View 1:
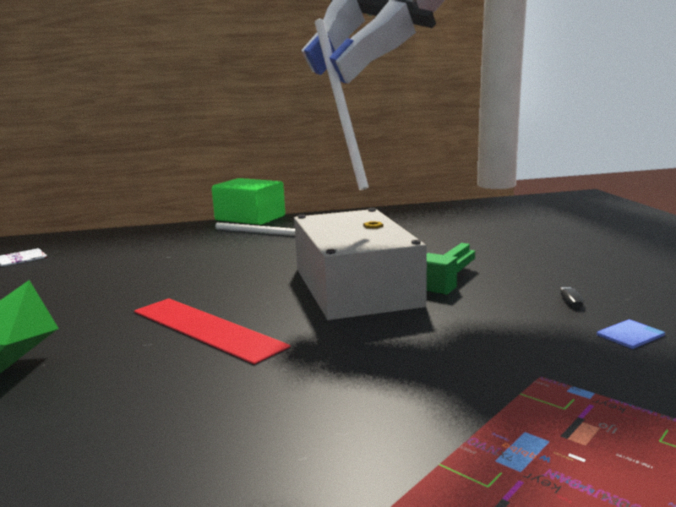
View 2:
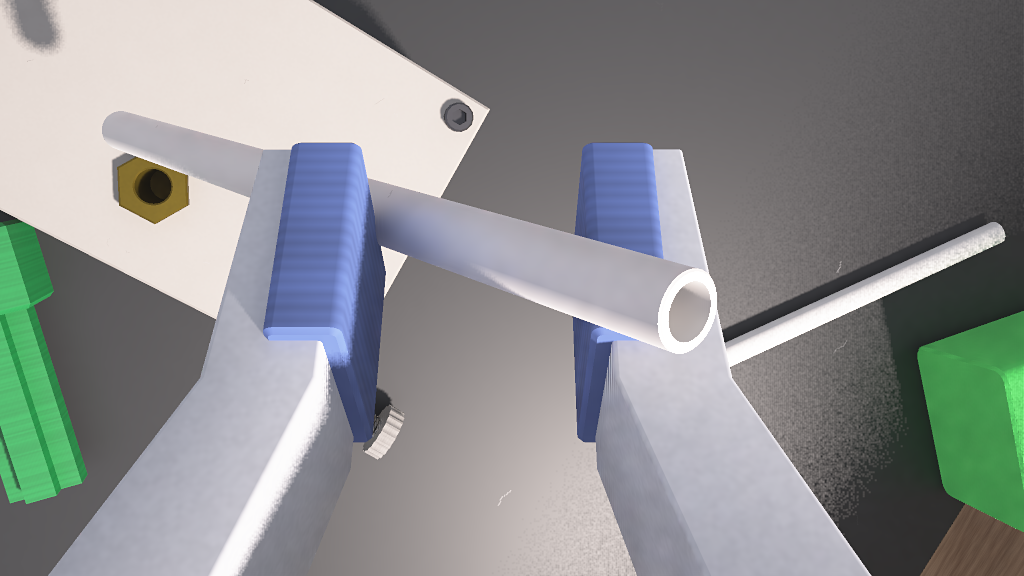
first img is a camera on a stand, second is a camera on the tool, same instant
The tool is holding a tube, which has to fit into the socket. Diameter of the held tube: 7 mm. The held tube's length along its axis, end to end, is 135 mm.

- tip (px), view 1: (363, 188)
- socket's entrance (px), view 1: (373, 223)
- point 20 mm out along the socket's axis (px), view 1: (372, 197)
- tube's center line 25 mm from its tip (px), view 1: (355, 156)
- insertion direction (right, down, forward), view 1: [0.04, 0.95, 0.30]
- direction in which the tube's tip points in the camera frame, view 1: [0.25, 0.96, -0.13]
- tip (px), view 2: (121, 130)
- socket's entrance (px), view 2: (152, 186)
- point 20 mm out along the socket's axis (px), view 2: (139, 188)
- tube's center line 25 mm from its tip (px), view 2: (173, 147)
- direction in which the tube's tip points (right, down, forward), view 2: [-0.63, -0.23, 0.74]
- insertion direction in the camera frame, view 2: [-0.22, -0.12, 0.97]
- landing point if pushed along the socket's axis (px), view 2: (143, 135)
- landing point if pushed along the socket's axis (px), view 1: (364, 226)
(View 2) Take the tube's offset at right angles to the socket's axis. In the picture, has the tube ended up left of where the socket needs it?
Yes
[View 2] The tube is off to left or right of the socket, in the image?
Left
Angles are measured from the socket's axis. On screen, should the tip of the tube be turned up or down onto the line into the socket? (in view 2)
down
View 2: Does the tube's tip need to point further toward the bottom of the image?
Yes
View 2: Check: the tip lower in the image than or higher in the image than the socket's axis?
higher
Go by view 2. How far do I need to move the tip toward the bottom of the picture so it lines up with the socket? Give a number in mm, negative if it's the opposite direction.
10.6
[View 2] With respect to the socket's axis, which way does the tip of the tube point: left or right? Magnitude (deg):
26° left
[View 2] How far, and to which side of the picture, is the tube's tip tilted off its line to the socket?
26° to the left
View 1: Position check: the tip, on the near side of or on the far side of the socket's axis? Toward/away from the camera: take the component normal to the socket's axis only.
near side
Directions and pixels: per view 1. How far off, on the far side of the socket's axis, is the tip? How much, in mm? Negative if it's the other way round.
-8.6
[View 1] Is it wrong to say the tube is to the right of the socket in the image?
Yes
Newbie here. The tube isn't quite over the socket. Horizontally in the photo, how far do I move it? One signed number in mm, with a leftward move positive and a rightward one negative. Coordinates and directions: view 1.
-6.4 mm
